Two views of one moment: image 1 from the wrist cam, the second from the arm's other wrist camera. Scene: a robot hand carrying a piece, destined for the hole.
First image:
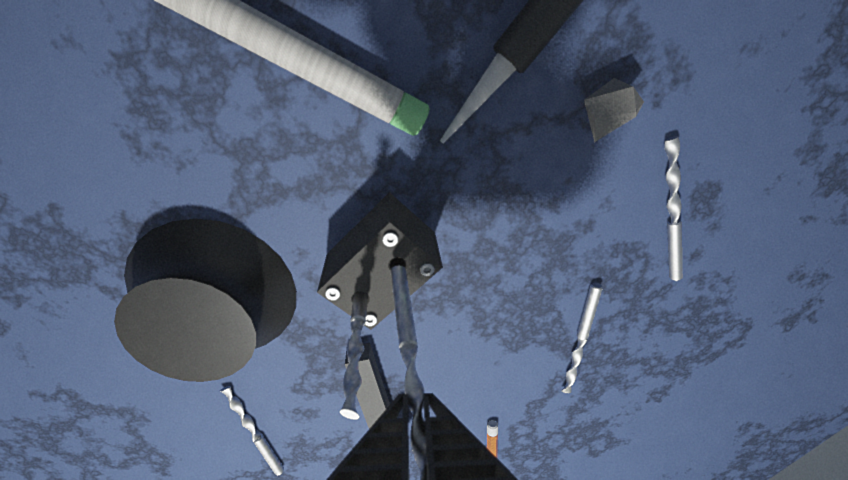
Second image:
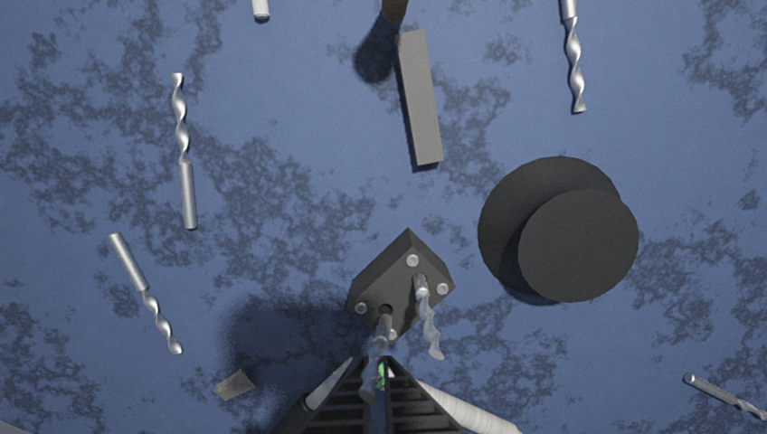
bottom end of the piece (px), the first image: [398, 270]
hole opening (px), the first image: [397, 265]
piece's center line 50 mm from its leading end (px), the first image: [411, 369]
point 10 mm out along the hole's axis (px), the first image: [398, 276]
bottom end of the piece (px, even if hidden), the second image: [385, 319]
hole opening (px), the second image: [385, 310]
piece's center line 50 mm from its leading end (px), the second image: [378, 352]
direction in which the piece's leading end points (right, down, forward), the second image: [0.07, 0.00, 1.00]
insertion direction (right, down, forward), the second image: [-0.01, -0.26, 0.97]
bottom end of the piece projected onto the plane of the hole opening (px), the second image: [385, 313]
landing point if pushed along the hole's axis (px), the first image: [397, 262]

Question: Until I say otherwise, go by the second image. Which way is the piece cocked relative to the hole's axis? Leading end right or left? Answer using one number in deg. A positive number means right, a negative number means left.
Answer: 4

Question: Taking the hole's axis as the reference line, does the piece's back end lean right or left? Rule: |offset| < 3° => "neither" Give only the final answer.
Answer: left

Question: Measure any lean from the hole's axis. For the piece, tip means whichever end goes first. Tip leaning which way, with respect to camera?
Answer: Away from the camera.

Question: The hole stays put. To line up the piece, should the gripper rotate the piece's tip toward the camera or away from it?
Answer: Rotate the tip 15° toward the camera.

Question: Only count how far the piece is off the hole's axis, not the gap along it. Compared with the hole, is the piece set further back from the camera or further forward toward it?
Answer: Further back
